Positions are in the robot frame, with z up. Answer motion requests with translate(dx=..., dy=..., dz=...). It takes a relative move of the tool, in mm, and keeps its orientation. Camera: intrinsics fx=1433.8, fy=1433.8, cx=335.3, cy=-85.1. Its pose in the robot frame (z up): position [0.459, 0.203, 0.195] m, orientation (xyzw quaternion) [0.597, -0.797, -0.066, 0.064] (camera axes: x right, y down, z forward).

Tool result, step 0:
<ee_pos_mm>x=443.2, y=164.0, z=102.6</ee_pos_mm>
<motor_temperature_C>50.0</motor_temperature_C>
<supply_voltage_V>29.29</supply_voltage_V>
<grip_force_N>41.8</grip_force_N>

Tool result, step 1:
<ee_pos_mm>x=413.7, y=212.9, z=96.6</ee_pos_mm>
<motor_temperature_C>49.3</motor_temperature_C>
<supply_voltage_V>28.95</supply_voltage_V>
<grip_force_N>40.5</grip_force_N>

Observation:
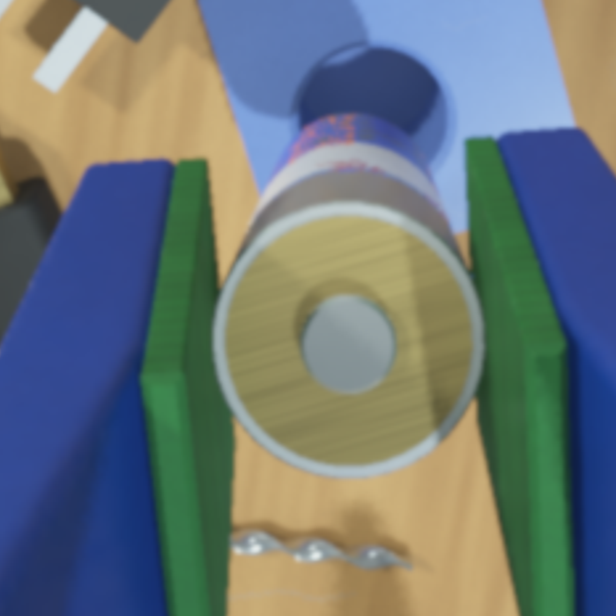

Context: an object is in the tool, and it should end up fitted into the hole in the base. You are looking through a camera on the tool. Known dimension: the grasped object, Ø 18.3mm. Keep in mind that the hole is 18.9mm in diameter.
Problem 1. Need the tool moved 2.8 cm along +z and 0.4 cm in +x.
translate(dx=4.0, dy=0.0, dz=28.0)
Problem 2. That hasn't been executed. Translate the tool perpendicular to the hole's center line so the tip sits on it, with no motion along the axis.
translate(dx=1.3, dy=-3.8, dz=0.0)
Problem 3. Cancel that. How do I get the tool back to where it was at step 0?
translate(dx=29.5, dy=-48.9, dz=6.0)
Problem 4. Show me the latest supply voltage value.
28.95 V
